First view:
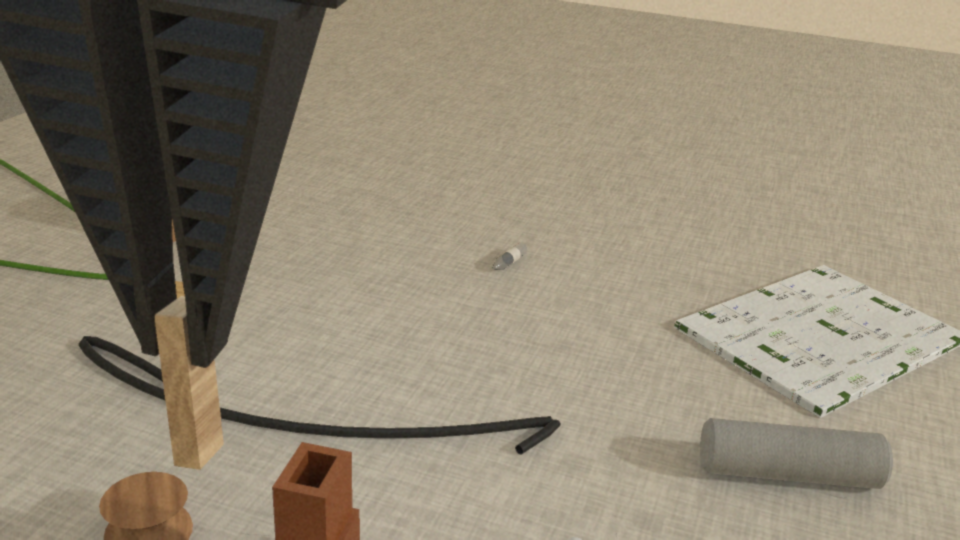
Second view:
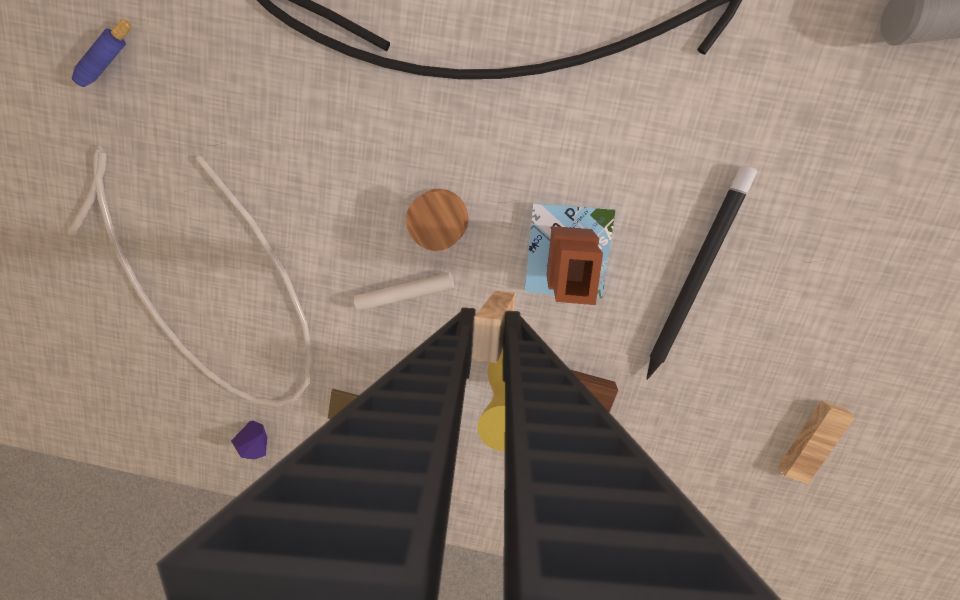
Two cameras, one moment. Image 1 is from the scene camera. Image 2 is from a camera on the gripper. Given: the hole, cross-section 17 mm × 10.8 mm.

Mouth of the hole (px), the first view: (313, 468)
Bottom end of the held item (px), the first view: (199, 456)
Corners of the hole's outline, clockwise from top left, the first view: (307, 450), (337, 456), (318, 488), (287, 481)
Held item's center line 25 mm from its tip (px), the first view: (191, 387)
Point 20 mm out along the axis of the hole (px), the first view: (311, 420)
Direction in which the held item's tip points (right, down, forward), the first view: [0.00, 0.93, 0.36]
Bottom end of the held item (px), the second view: (503, 308)
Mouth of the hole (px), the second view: (579, 278)
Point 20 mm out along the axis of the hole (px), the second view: (584, 290)
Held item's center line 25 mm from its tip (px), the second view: (496, 321)
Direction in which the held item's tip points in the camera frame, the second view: [0.17, -0.19, 0.97]
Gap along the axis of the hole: 8.8 mm
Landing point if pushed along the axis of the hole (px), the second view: (504, 302)
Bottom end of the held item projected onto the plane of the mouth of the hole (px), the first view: (201, 477)
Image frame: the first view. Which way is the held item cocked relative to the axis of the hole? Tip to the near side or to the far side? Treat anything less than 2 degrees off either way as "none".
Near side
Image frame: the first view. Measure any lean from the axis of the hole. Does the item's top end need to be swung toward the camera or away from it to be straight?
The top end needs to be swung toward the camera.
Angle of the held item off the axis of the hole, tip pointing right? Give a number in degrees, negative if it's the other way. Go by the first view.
+1
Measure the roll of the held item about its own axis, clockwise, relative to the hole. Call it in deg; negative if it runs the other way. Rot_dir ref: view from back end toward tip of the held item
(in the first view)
0
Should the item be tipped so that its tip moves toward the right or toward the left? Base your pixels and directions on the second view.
Its tip should move toward the left.
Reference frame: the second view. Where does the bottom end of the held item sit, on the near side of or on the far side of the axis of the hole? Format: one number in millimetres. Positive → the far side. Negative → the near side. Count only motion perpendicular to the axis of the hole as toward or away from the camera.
+8.0
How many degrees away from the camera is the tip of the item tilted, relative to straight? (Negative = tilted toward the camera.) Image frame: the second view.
7°
